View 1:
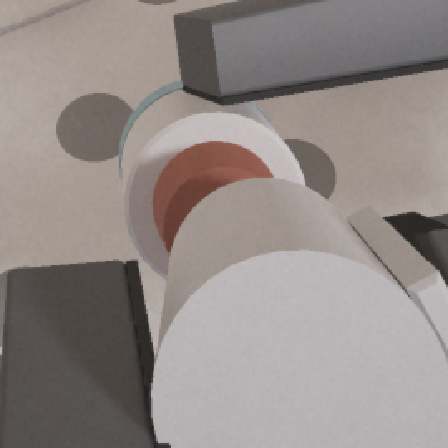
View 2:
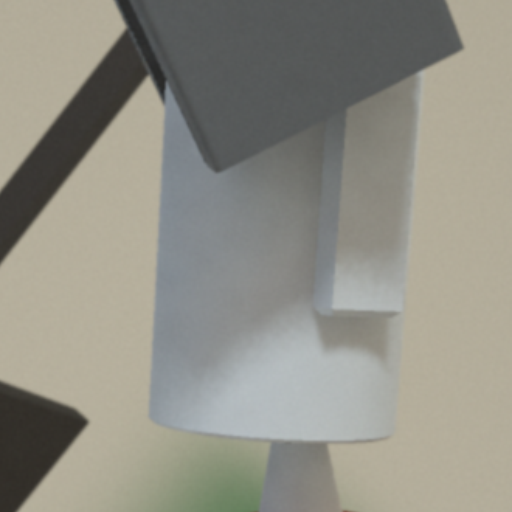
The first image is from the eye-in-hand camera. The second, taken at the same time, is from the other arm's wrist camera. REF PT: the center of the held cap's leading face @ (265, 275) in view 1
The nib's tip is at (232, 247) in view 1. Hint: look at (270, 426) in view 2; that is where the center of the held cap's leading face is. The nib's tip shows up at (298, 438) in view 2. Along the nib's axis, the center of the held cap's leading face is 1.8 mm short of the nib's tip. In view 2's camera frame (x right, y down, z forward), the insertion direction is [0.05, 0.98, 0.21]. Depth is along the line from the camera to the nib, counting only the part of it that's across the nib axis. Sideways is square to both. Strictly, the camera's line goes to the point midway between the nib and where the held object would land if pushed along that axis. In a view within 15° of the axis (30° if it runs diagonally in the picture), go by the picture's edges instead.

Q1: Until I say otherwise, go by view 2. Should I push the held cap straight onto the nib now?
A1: No. Swing the held cap's tail end 5.4 degrees left and 4.5 degrees toward the camera, pivoting on its leading end. Shift the held cap 2.3 mm right and 3.3 mm away from the camera. Then guide it straight on.
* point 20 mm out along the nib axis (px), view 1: (255, 304)
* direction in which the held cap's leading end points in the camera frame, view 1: [0.08, 0.07, 0.99]
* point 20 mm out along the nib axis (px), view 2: (292, 195)
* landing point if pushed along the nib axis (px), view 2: (270, 447)
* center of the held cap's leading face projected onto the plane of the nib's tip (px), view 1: (263, 270)
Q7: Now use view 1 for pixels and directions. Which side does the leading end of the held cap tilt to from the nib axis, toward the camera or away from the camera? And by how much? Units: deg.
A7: away, 6.8 degrees
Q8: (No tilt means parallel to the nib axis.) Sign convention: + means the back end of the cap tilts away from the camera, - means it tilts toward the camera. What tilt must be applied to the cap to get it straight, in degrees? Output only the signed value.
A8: +6.8
